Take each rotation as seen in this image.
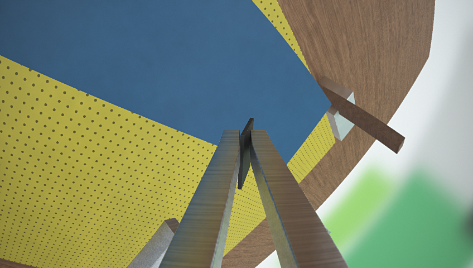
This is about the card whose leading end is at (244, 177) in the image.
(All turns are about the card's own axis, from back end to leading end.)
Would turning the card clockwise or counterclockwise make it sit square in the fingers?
counterclockwise
